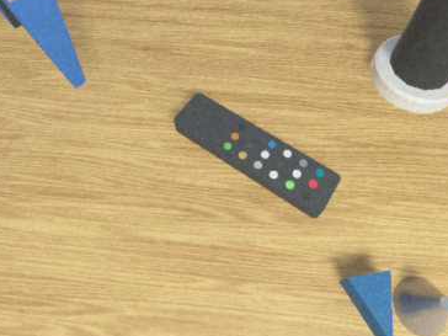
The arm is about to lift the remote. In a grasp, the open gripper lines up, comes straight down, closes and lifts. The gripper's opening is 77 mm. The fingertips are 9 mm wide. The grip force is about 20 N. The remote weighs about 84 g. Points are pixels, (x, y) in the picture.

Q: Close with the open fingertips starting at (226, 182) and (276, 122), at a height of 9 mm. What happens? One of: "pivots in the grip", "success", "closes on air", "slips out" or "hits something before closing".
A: success
